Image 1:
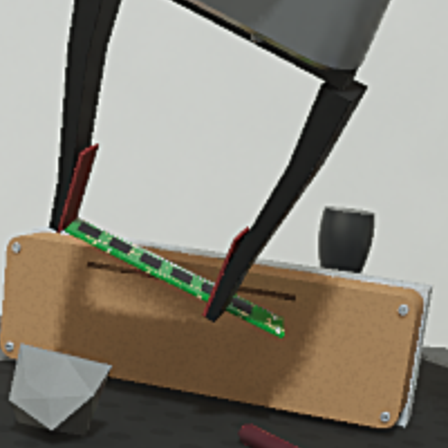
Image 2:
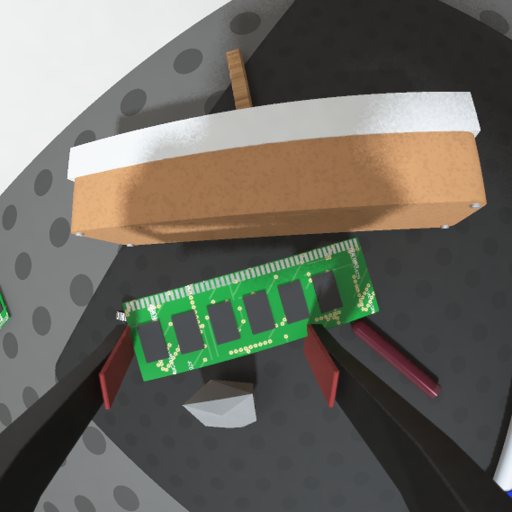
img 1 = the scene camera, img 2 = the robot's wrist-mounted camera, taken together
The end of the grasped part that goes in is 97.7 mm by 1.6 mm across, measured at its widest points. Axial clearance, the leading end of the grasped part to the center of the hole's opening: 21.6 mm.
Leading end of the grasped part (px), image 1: (180, 269)
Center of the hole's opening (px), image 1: (188, 280)
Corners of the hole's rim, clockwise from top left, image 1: (90, 261), (292, 294), (291, 300), (89, 267)
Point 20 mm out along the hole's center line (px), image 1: (174, 285)
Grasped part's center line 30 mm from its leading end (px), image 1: (175, 283)
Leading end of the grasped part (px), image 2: (243, 269)
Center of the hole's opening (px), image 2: (241, 218)
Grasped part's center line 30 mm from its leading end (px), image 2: (264, 344)
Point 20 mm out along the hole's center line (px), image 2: (242, 267)
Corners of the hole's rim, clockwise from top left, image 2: (140, 227), (358, 210), (358, 211), (144, 228)
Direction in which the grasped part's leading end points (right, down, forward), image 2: [-0.27, -0.95, 0.13]
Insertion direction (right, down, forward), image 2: [-0.01, -0.99, 0.10]
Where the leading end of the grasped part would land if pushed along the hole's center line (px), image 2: (242, 214)
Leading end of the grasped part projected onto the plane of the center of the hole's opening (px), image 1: (195, 264)
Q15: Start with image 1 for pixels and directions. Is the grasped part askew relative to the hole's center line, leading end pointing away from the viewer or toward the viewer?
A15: Away
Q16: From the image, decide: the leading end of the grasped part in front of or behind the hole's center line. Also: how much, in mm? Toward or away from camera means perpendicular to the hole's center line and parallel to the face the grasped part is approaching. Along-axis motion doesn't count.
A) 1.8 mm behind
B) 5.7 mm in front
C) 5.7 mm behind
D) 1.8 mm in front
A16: B
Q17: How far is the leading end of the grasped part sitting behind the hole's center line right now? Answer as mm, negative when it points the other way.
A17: -5.7
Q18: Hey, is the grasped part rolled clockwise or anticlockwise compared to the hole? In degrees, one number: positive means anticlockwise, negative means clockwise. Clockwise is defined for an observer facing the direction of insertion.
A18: -20
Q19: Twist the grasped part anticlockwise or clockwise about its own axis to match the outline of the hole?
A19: Anticlockwise
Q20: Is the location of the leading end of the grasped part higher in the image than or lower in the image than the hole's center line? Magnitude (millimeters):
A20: Higher, 5.9 mm
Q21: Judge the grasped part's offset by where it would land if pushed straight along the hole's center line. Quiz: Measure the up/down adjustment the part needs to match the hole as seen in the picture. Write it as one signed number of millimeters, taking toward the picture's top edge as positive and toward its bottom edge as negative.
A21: -5.9 mm
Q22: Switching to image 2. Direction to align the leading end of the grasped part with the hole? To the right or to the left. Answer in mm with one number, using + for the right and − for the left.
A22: -0.2
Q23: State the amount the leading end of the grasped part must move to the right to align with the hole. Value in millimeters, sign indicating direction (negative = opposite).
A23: -0.2
